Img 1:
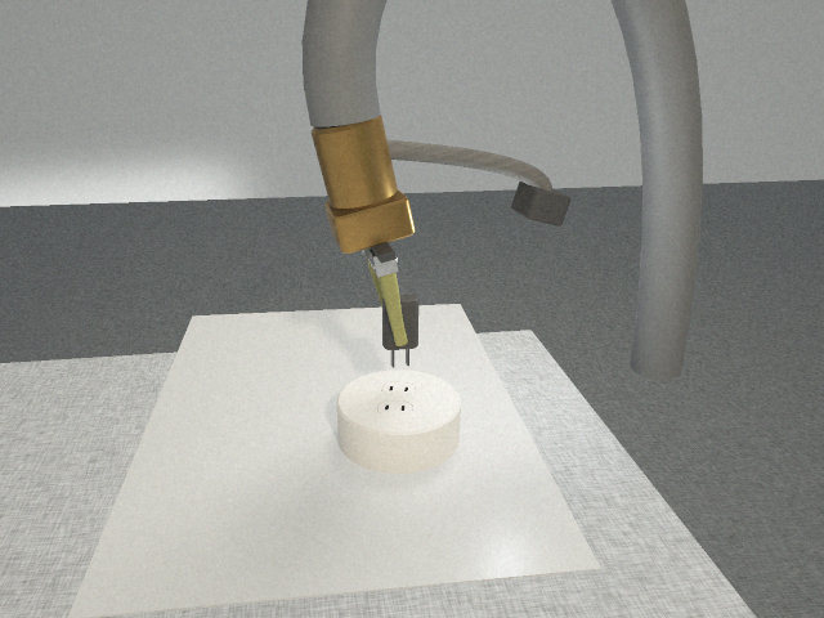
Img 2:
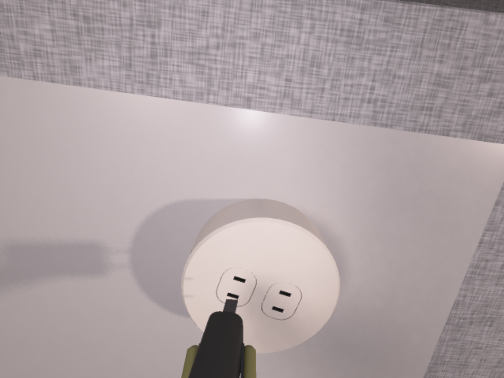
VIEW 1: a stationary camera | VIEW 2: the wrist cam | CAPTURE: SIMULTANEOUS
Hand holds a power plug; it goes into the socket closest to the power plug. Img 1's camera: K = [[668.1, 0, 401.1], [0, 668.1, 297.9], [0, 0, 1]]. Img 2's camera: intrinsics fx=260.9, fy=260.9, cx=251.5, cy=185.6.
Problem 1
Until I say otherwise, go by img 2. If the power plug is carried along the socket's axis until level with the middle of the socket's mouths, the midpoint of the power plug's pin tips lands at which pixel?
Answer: (234, 285)

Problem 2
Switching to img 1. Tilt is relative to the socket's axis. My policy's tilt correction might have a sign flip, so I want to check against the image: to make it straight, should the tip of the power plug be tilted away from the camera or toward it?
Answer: The tip should be tilted away from the camera.

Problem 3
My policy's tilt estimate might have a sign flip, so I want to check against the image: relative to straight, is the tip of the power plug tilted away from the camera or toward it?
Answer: The tip is tilted toward the camera.

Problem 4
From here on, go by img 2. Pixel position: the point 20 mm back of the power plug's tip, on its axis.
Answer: (225, 339)

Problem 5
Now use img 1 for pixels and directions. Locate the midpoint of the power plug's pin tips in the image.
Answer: (400, 365)

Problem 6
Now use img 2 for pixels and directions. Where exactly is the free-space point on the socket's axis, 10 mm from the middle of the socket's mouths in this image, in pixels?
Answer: (235, 298)

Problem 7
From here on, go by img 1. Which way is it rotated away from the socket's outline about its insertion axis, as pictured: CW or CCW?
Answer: CCW

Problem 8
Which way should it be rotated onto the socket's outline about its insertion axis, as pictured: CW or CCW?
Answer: CW

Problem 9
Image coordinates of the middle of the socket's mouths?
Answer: (398, 388)

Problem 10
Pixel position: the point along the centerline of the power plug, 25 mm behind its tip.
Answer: (400, 337)

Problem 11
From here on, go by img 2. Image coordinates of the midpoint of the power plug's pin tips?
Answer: (232, 310)

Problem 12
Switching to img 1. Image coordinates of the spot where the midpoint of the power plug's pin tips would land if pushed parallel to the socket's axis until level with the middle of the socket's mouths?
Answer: (400, 387)

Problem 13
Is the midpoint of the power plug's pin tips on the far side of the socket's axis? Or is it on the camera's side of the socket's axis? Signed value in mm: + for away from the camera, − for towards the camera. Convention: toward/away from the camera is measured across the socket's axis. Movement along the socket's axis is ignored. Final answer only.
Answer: 1.2

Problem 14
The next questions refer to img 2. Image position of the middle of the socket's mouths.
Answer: (236, 287)

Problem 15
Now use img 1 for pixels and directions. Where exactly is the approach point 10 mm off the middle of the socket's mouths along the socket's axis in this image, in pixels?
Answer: (398, 378)
